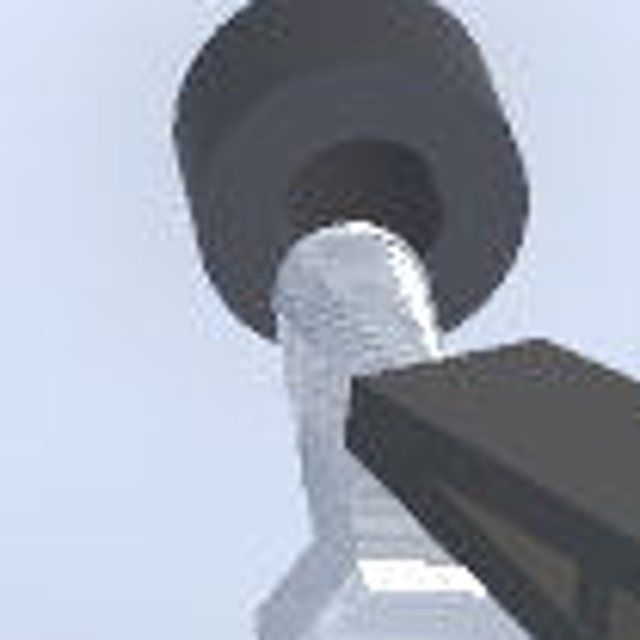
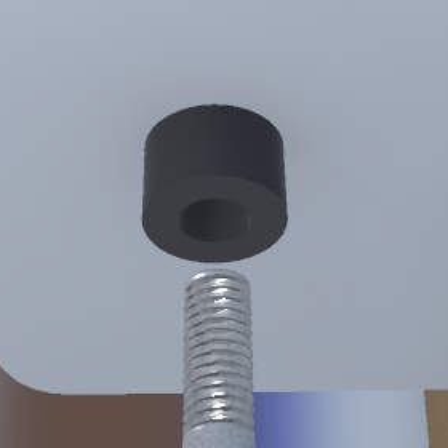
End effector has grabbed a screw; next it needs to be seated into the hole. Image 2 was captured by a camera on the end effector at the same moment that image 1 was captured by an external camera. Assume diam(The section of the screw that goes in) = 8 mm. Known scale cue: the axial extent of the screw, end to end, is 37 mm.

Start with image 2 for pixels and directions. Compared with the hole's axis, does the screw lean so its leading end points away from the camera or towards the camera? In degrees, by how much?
3° towards
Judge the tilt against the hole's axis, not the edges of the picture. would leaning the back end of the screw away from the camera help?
no
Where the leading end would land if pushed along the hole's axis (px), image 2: (216, 229)
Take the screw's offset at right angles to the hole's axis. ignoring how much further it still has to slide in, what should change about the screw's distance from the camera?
make it closer
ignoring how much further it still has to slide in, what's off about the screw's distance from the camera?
it's too far
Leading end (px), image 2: (217, 285)
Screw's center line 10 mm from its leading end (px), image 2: (218, 366)
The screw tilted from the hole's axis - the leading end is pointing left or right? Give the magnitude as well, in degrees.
0°
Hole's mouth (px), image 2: (214, 220)
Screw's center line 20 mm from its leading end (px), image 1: (390, 493)
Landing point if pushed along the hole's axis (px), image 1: (328, 217)
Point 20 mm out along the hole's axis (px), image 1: (423, 406)
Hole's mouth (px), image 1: (363, 213)
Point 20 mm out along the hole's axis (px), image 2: (216, 376)
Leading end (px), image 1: (349, 288)
